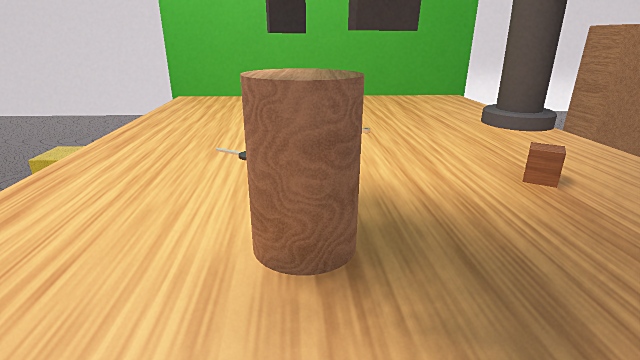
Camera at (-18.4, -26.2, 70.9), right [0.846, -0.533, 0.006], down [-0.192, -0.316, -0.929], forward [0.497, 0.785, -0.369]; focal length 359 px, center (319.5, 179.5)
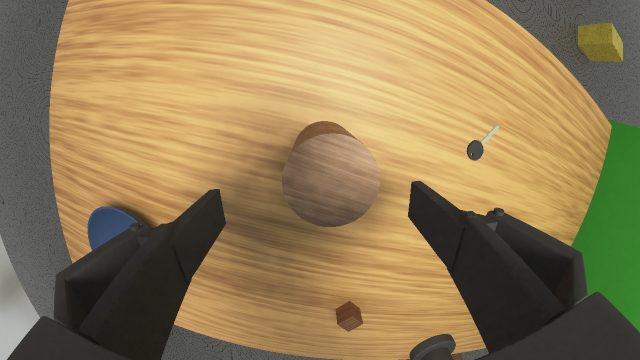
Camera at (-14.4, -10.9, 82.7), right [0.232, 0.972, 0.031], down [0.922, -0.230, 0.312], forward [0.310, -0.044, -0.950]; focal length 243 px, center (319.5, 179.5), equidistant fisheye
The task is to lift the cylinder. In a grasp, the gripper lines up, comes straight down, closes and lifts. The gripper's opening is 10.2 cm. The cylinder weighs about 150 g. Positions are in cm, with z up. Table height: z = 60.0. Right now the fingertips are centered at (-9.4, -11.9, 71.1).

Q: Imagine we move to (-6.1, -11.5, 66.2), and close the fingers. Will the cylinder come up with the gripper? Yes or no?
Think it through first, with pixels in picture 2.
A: Open fingertips: (264, 216) and (395, 210)
Their height above the table: 6.2 cm
Way in: clear.
The fingers overlap it by 3.2 cm from their tips.
They only catch its edge, so the first finger pushes it aside.
Answer: No

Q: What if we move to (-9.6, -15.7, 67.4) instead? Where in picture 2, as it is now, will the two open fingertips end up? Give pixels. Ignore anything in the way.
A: (194, 192) and (335, 187)

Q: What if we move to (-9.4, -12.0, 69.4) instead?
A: (230, 195) and (397, 189)

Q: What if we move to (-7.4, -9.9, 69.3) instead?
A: (272, 216) and (429, 207)

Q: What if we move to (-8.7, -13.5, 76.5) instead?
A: (158, 283) and (421, 282)
